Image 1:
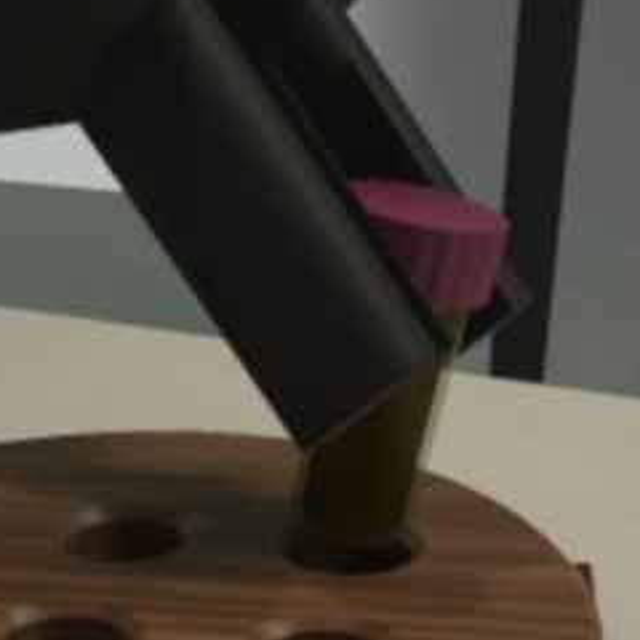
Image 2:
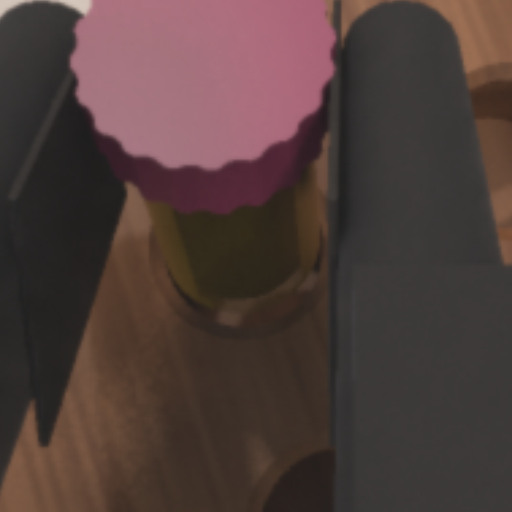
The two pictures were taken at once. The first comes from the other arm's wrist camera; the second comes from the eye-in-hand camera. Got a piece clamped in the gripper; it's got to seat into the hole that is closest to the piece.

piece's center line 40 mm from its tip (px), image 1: (413, 246)

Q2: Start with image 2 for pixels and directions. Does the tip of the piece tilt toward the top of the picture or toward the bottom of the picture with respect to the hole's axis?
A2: down
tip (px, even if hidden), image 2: (242, 241)
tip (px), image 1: (348, 523)
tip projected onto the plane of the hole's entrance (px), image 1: (348, 542)
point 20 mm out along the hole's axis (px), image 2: (237, 210)
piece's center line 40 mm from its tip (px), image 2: (209, 77)
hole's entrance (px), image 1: (349, 543)

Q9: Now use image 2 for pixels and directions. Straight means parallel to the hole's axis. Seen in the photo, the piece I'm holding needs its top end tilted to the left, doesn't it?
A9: No

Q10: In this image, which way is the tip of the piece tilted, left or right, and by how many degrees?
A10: Right, 2.4 degrees
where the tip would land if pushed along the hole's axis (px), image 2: (243, 245)
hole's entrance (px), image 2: (243, 244)
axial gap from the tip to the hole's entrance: 3 mm
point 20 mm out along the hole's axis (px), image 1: (352, 411)

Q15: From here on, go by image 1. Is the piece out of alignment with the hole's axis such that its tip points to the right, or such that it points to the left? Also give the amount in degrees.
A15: left, 10.8 degrees

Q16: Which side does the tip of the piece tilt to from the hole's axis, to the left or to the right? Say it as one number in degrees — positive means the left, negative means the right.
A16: 10.8
